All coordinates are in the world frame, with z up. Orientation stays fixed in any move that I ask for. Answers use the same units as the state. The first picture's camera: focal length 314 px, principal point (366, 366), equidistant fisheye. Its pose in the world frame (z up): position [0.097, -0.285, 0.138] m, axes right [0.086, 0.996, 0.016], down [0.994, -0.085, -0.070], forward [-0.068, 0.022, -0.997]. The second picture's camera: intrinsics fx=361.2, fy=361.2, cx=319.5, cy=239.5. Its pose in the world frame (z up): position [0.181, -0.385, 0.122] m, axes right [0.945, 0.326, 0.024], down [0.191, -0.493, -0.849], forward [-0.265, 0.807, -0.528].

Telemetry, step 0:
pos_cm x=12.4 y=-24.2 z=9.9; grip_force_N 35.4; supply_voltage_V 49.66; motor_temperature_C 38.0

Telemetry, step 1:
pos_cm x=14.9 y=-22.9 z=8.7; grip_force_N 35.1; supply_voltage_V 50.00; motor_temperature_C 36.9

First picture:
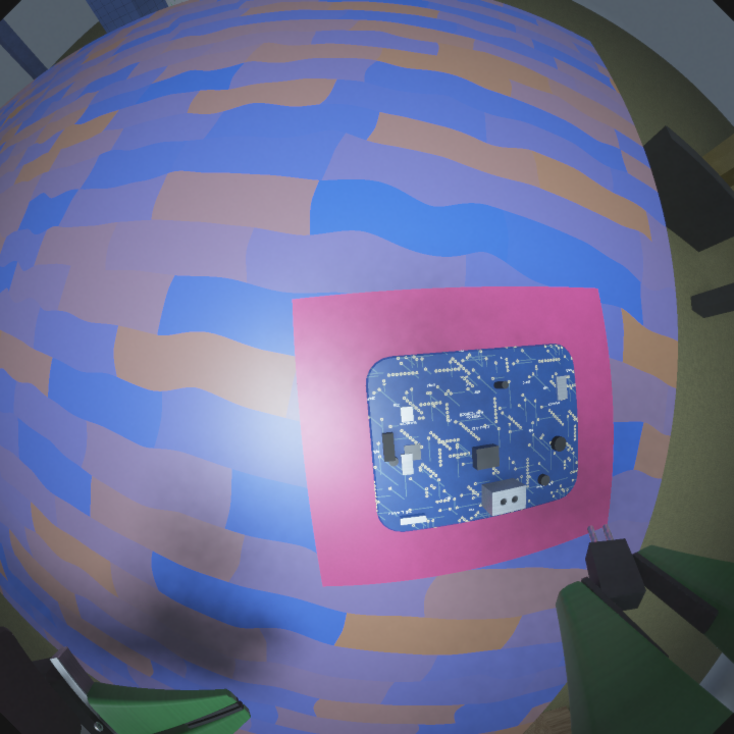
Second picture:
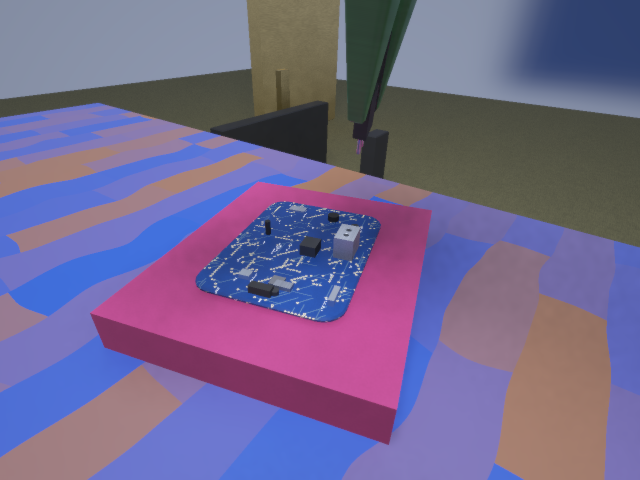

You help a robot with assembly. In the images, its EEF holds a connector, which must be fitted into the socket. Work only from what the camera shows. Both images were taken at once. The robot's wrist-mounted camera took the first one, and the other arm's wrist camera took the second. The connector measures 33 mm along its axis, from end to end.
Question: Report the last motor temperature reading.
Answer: 36.9 C

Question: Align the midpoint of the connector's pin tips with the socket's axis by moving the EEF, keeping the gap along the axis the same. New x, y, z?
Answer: x=14.9 y=-24.2 z=8.7
